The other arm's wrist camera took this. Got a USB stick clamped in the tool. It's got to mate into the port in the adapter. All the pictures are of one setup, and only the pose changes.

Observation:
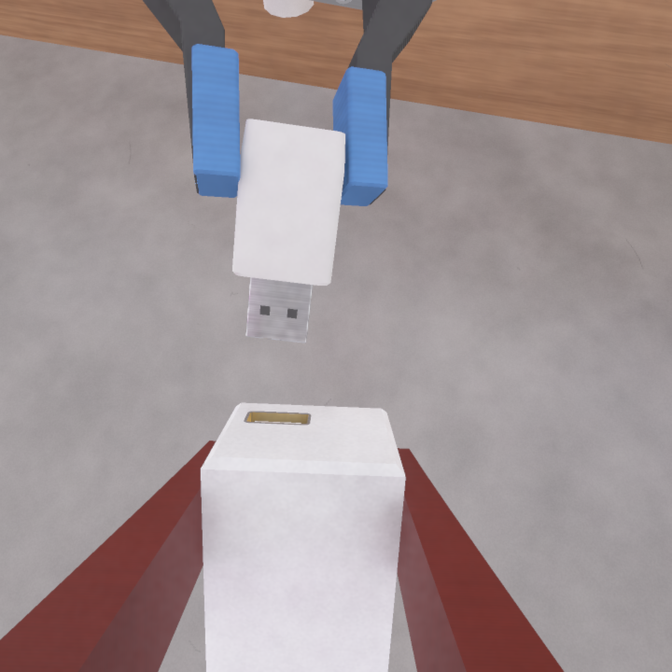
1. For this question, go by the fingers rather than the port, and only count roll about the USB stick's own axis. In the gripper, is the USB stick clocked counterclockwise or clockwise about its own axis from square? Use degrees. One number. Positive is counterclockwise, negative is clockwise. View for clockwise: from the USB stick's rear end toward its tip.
-12
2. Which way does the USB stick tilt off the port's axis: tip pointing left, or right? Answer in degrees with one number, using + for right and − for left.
-4
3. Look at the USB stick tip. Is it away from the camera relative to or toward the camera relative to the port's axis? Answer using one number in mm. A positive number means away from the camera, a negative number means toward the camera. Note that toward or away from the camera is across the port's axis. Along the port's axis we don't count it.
+1.4
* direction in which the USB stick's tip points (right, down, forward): [-0.12, 0.96, 0.23]

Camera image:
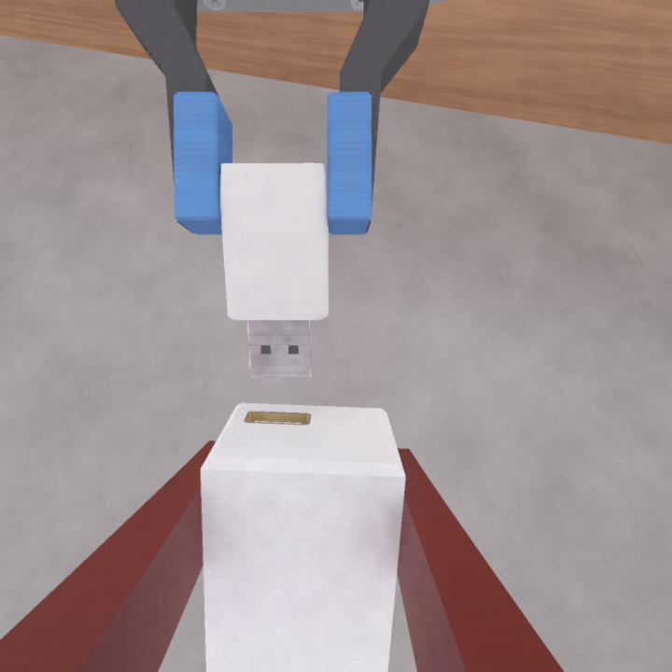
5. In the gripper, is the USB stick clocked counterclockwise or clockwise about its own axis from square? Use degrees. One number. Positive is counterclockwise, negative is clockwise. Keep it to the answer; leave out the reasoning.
0
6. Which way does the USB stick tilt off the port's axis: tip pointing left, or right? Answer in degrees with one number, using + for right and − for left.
+3
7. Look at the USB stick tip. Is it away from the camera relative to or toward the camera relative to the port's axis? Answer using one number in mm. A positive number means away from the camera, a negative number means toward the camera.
-1.3
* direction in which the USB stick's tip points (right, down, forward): [0.00, 0.97, 0.26]
